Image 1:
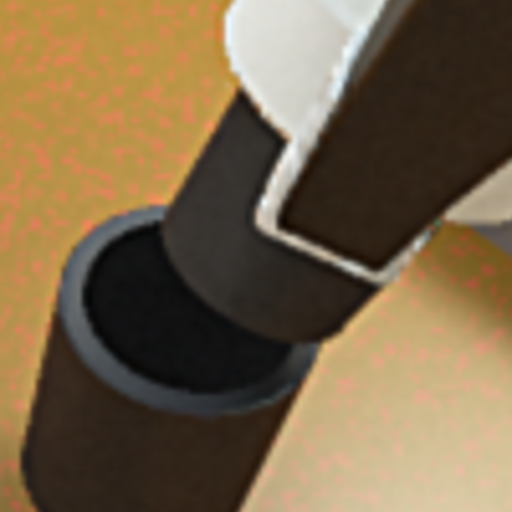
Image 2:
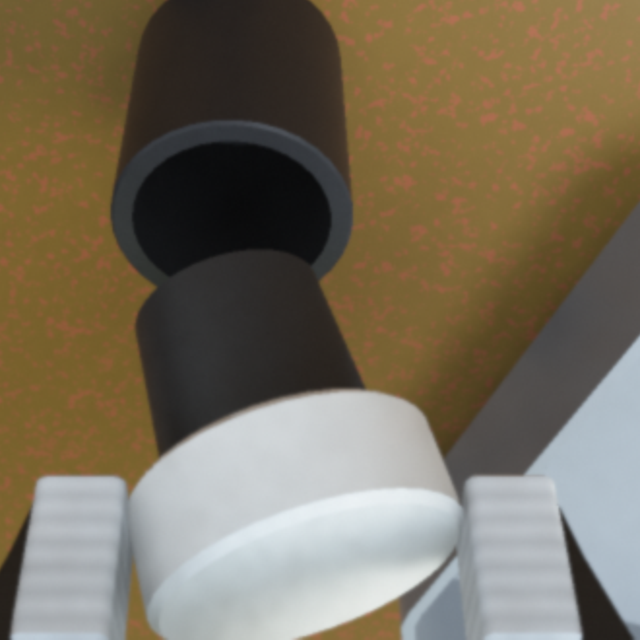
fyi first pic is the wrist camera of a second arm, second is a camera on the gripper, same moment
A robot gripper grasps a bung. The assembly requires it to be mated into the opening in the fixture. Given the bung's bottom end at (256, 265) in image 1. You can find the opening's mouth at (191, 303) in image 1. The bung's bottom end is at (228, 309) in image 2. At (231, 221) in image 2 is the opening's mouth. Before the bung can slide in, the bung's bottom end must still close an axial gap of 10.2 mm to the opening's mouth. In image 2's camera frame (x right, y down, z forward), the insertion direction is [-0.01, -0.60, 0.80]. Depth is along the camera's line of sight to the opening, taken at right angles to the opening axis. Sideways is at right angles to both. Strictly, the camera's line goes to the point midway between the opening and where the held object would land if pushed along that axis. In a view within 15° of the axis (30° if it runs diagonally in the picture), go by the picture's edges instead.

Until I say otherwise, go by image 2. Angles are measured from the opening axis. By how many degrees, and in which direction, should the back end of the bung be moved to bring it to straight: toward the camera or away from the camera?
12°, toward the camera
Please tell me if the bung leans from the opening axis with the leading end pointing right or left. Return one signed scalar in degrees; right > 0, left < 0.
-17
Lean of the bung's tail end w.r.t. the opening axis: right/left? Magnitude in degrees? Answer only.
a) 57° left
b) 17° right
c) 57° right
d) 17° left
b
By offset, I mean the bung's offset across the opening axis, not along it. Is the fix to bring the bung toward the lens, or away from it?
Toward the lens, 5.3 mm.
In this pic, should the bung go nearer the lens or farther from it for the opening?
Nearer
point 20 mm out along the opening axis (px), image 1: (232, 186)
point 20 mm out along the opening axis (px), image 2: (226, 335)
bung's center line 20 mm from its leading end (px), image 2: (273, 454)
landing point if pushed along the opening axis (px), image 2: (230, 253)
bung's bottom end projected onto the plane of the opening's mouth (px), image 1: (234, 321)
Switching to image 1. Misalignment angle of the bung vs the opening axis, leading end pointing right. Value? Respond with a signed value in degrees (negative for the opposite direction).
-13
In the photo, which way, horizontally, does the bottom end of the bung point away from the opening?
Left
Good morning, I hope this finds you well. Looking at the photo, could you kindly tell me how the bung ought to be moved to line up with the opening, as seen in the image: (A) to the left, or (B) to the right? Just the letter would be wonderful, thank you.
A
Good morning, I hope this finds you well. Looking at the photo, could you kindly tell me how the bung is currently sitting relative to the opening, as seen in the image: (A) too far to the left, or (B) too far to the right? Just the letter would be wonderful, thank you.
B
